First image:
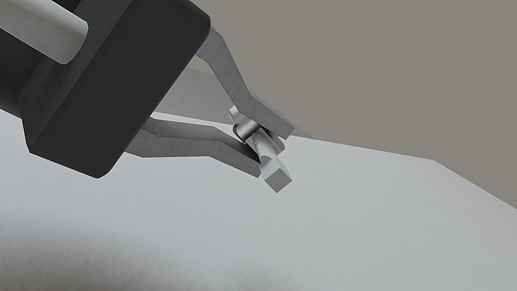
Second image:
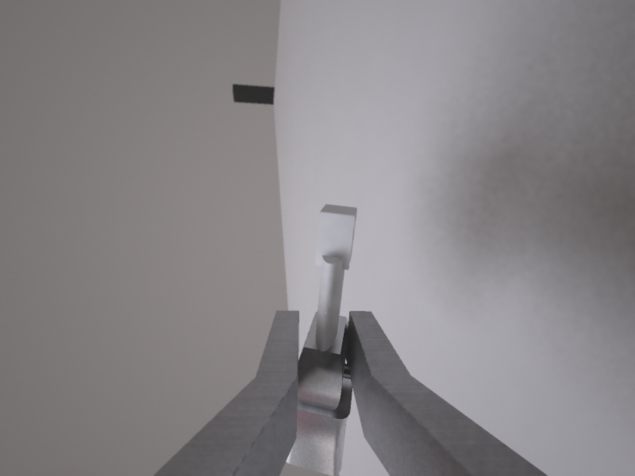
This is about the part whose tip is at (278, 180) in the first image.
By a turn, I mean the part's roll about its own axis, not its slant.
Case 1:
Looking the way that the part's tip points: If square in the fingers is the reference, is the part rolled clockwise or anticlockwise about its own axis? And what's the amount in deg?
anticlockwise, 15 degrees
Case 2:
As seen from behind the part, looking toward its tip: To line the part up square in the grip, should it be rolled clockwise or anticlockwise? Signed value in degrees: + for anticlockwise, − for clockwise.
-15
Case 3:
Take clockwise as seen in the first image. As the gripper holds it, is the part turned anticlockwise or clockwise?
clockwise
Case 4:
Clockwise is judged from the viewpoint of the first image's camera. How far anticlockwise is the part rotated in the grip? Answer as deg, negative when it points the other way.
-15
